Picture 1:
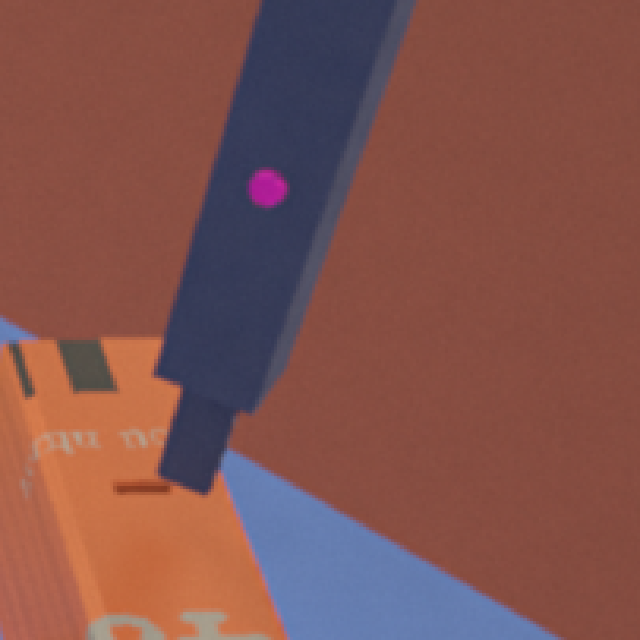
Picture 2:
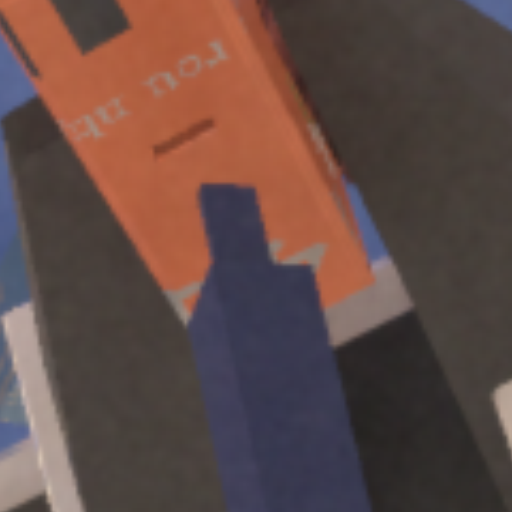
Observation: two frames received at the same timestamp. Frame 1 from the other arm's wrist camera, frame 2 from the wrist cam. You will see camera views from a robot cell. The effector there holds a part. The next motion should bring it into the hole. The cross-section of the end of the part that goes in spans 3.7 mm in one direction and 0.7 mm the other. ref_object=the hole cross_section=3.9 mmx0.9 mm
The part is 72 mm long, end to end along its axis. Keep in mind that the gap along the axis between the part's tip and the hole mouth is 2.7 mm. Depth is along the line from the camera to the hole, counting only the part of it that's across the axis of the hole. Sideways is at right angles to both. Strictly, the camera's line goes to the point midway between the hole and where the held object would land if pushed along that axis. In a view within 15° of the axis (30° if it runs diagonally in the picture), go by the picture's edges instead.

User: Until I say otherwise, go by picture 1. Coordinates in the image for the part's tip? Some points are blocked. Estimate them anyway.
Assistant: [182, 484]

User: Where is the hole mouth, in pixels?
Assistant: [144, 486]

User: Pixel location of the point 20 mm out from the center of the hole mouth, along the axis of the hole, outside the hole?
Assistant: [235, 230]

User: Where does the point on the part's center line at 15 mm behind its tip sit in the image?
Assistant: [244, 292]

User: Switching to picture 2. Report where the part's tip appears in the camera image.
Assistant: [225, 187]

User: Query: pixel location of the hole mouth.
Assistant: [184, 139]

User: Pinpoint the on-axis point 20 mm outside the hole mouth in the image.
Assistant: [249, 371]

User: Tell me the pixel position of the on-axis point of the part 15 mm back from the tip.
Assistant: [265, 366]

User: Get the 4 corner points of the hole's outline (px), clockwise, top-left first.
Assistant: [153, 150], [210, 118], [216, 128], [158, 160]

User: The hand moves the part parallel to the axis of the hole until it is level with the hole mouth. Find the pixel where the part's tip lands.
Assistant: [216, 158]

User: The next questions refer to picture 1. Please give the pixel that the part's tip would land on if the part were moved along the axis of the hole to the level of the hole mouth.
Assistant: [171, 514]

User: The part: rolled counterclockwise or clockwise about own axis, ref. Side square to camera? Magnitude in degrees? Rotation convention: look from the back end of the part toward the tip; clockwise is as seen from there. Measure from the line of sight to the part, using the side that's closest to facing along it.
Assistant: Clockwise, 12°

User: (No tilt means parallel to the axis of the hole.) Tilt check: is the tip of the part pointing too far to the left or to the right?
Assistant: right

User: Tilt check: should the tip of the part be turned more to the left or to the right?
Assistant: left

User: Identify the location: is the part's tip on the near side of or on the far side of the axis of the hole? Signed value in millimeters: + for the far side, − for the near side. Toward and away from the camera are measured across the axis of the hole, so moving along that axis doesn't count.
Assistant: -2

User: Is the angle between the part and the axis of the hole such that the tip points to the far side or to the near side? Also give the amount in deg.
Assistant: Far side, 1°

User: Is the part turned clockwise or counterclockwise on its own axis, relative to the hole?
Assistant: Clockwise

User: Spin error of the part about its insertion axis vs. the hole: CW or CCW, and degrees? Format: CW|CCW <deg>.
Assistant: CW 39

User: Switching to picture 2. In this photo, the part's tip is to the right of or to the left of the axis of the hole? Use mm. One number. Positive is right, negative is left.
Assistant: +2
